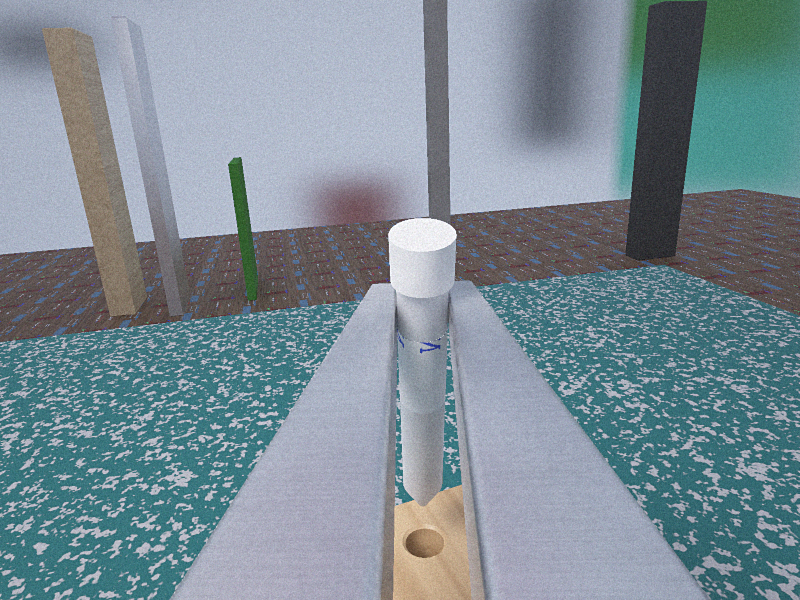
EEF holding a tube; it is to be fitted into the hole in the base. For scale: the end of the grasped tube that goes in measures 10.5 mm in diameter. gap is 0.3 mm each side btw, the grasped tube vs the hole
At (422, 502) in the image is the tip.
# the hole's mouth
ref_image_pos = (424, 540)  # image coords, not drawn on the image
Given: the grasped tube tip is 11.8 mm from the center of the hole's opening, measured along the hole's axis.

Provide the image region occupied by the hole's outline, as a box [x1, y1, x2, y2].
[405, 526, 444, 555]

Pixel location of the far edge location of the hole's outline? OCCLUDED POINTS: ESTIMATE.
(424, 526)

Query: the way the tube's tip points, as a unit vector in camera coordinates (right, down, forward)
[0.03, 0.81, 0.59]

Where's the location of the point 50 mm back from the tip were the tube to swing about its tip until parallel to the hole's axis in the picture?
(416, 337)

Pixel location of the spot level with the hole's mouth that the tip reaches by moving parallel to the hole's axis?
(424, 536)

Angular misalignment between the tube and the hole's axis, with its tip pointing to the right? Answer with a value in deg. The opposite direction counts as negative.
-1.2

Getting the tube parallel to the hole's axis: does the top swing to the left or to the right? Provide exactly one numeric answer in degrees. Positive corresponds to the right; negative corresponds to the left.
-1.2

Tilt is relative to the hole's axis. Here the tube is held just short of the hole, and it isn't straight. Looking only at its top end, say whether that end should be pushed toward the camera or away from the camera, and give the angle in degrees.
Away from the camera, 16.8°

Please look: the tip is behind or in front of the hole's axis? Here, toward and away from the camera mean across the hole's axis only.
Behind

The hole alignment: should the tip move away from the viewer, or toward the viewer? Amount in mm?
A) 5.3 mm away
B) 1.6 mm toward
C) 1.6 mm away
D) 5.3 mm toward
B

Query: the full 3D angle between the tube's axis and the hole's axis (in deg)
16.8°
